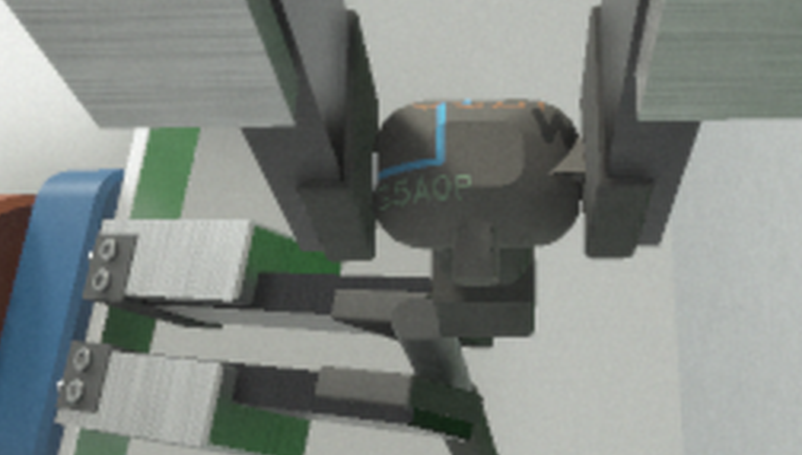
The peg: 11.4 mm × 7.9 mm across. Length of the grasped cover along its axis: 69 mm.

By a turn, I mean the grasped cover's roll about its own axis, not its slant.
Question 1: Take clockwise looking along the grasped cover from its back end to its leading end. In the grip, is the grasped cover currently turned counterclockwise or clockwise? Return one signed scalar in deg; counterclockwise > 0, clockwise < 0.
0
